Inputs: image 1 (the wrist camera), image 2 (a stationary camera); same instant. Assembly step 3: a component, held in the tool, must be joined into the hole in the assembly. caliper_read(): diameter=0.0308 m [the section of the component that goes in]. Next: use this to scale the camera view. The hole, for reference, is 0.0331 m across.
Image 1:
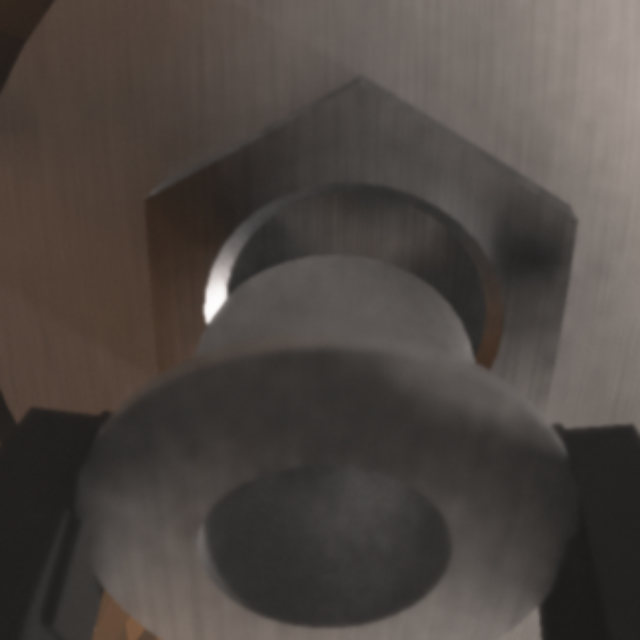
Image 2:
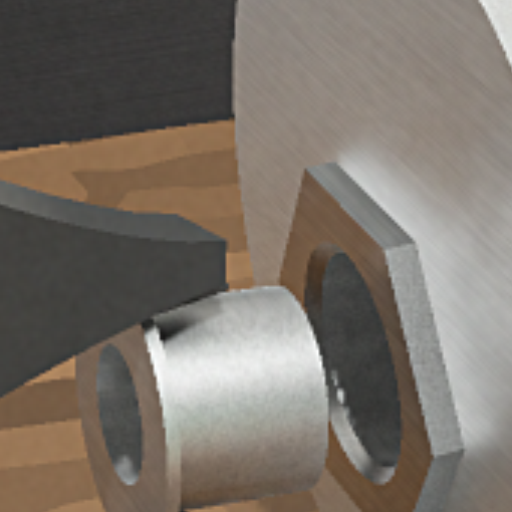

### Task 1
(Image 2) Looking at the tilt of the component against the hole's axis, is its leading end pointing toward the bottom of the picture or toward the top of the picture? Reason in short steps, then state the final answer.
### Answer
Leading end at (288, 388)
20 mm back along its center line: (161, 408)
If it were straight, that would be at (161, 420)
The difference has a component of 11.7 px toward the top of the picture
At about 6.86 px/mm, that's 11.7 / 6.86 = 1.7 mm
Its tail end leans asin(1.7 / 20) = 5° that way, so its leading end points toward the bottom of the picture
=> down
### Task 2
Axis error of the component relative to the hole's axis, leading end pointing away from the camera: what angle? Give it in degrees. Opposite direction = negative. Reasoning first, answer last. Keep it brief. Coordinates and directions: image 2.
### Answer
Leading end at (288, 388)
20 mm back along its center line: (161, 408)
If it were straight, that would be at (161, 420)
The difference has a component of 1.9 px nearer to the camera
At about 1.7 px/mm, that's 1.9 / 1.7 = 1.1 mm
Its tail end leans asin(1.1 / 20) = 3° that way, so its leading end points further from the camera
=> 3
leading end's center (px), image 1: (333, 379)
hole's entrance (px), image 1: (352, 325)
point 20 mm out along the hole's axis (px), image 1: (331, 423)
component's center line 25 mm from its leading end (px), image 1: (325, 544)
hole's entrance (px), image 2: (351, 363)
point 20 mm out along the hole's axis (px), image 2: (226, 394)
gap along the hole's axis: 10.6 mm
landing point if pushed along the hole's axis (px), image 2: (354, 372)
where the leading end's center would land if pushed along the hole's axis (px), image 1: (344, 332)
